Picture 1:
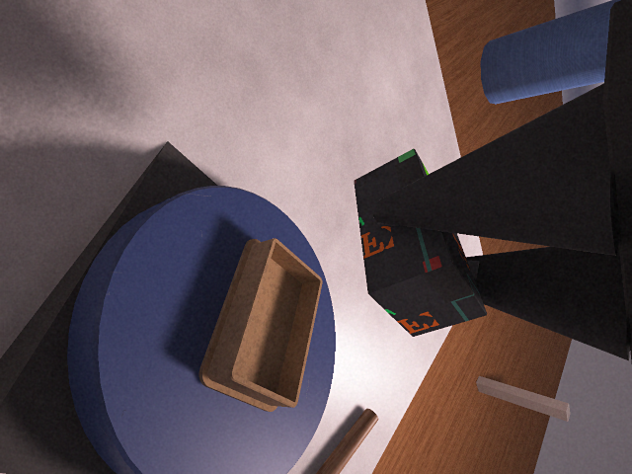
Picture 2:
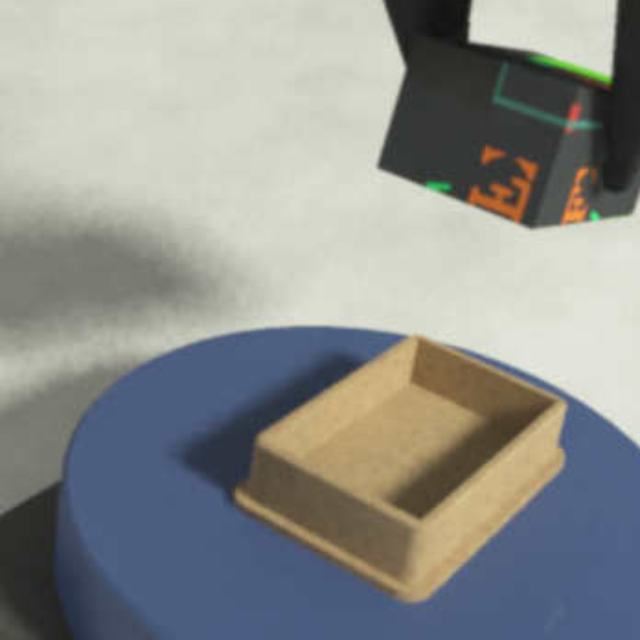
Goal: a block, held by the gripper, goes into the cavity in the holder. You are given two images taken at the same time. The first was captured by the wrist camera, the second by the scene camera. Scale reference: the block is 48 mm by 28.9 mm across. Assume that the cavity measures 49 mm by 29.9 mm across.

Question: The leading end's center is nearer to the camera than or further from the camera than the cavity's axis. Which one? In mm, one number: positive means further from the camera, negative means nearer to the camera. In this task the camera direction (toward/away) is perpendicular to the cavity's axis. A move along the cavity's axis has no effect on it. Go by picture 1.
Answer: 10.4
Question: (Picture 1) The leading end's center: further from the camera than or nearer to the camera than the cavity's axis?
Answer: further
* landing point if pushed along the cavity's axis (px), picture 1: (296, 271)
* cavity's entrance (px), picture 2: (419, 419)
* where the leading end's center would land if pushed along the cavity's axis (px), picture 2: (471, 375)
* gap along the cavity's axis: 36.7 mm
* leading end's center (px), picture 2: (511, 193)
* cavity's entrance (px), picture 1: (285, 319)
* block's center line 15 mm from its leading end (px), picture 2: (538, 111)
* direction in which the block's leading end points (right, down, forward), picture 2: [-0.28, 0.94, 0.19]
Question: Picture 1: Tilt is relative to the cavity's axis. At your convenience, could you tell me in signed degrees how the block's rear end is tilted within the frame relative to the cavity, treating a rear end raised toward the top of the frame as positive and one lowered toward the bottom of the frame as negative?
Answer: +12°
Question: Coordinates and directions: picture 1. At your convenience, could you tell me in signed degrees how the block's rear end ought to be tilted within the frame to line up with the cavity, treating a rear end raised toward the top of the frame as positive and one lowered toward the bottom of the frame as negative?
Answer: -12°
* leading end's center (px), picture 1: (381, 254)
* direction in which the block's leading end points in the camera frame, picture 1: [-0.82, 0.39, 0.43]
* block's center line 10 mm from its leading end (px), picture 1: (409, 242)
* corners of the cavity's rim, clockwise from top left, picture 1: (275, 241), (320, 280), (295, 402), (235, 374)
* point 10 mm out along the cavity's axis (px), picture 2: (429, 369)
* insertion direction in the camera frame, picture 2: [-0.15, 0.91, 0.39]
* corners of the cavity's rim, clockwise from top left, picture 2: (265, 439), (418, 337), (558, 401), (420, 520)
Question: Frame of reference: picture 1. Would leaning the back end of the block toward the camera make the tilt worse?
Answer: No
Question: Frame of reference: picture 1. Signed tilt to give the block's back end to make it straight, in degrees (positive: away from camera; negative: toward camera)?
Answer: -8°
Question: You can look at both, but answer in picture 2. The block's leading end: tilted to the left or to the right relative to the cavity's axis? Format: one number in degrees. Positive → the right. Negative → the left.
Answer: -5
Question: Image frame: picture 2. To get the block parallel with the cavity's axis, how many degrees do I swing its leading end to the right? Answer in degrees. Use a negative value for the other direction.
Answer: 5
